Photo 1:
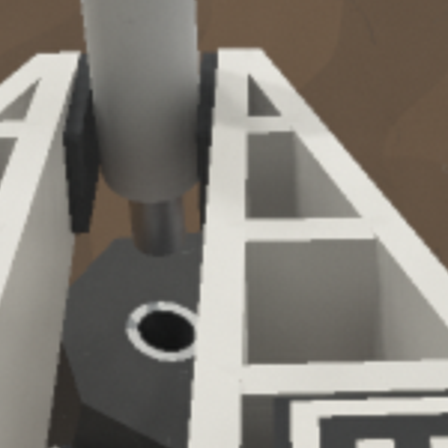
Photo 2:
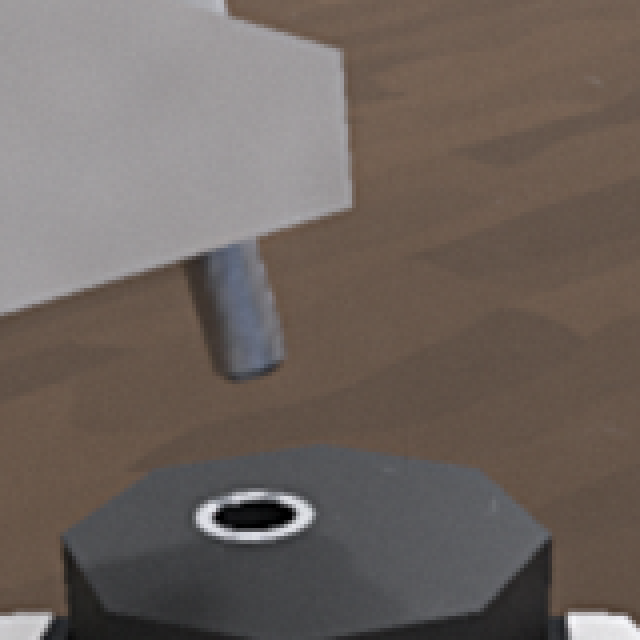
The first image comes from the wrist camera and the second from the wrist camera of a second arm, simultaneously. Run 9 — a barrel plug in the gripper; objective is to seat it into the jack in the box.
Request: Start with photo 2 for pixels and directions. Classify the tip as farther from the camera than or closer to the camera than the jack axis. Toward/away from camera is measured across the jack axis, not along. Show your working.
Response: Photo 2: tip at [253, 372], jack at [254, 516]
Photo 1: tip at [159, 242], jack at [166, 331]
Let g be the gap along the axis, d the offset away from photo 2's camera, and s the offset to the right in photo 2
s ≈ 0.4 mm
In photo 2 it looks 10.2 mm out along the axis: 0.92 g + 0.4 d = 10.2
In photo 1 it looks -2.9 mm across the axis (right is positive): -0.82 d + 0.57 s = -2.9
Solving: g = 9.4 mm, d = 3.8 mm
So: farther

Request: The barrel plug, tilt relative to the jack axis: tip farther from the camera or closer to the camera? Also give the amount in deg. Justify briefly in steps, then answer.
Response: If it were straight, the barrel plug would be seen about 70° from end-on
It's seen about 76° from end-on
Its back end leans 76 - 70 = 6° farther from the camera, so its tip points closer to the camera
So: closer, 6 degrees

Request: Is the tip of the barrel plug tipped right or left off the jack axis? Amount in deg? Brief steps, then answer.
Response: Tip at [253, 372]
10 mm back along its center line: [214, 237]
If it were straight, that would be at [247, 236]
The difference has a component of 32.9 px left
At about 14.42 px/mm, that's 32.9 / 14.42 = 2.3 mm
Its back end leans asin(2.3 / 10) = 13° that way, so its tip points right
So: right, 13 degrees
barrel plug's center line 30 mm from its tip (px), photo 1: [139, 15]
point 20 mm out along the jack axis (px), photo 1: [202, 186]
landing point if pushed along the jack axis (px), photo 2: [259, 495]
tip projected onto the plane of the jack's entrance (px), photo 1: [144, 308]

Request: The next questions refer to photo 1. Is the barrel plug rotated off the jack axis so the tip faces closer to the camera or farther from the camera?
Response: farther

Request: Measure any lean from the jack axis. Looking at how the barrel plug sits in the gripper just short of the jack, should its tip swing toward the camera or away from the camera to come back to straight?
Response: Its tip should swing 7° toward the camera.
